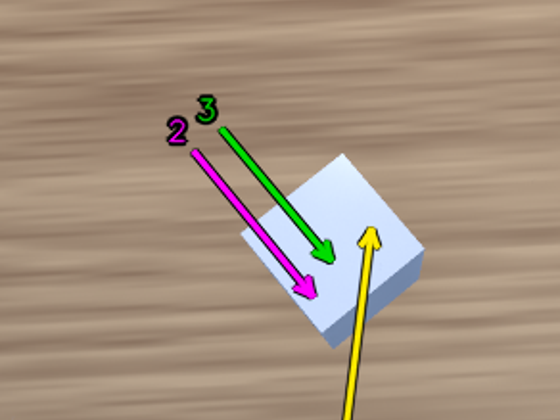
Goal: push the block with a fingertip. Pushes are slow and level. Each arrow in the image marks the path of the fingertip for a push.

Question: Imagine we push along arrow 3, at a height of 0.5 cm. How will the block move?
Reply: It slides along with almost no turn.
